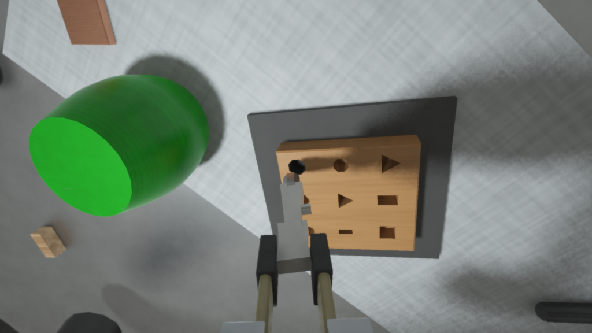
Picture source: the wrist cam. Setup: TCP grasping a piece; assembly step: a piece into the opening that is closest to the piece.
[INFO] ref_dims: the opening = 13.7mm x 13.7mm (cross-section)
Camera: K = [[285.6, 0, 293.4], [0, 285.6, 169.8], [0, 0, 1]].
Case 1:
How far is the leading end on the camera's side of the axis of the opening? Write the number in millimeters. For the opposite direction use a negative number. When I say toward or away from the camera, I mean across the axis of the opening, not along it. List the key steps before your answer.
Leading end at (291, 179), opening at (296, 167)
Gap along the axis ≈ 19.4 mm
Pushed straight in, it lands at (296, 167)
Its miss has a component of 0.3 px away from the camera
Scale that way ≈ 1.09 px/mm
Offset = 0.3 / 1.09 = 0.3 mm
So: -0.3
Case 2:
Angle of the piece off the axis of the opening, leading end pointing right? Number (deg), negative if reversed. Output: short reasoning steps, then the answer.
Leading end at (291, 179)
50 mm back along its center line: (293, 220)
If it were straight, that would be at (274, 220)
The difference has a component of 17.0 px right
At about 1.69 px/mm, that's 17.0 / 1.69 = 10.1 mm
Its rear end leans asin(10.1 / 50) = 12° that way, so its leading end points left
So: -12
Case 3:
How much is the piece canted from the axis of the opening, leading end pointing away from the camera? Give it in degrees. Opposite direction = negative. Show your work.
Leading end at (291, 179)
50 mm back along its center line: (293, 220)
If it were straight, that would be at (274, 220)
The difference has a component of 5.0 px towards the camera
At about 1.31 px/mm, that's 5.0 / 1.31 = 3.8 mm
Its rear end leans asin(3.8 / 50) = 4° that way, so its leading end points away from the camera
So: 4
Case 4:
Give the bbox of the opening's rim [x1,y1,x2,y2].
[288, 159, 305, 174]
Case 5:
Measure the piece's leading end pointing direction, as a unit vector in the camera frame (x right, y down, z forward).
[-0.02, -0.46, 0.89]
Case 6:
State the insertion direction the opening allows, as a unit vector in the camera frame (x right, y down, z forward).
[0.20, -0.46, 0.87]
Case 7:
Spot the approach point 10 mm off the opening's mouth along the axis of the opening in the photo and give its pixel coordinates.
(294, 173)
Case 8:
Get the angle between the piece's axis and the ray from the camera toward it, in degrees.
30°
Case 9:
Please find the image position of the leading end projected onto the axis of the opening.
(292, 178)
